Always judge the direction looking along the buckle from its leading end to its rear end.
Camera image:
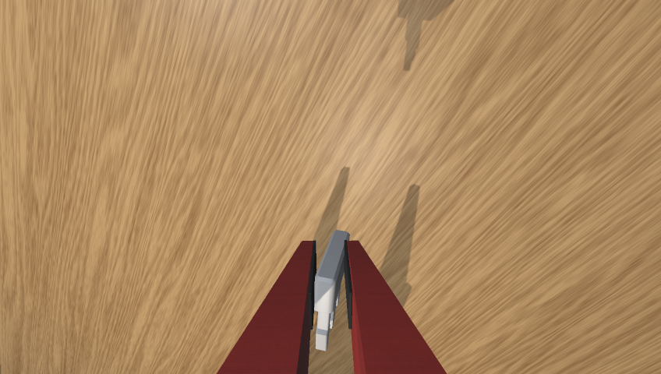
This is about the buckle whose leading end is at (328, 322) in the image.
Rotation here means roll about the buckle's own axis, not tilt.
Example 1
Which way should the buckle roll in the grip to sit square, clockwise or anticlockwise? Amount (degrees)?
11.8 degrees clockwise
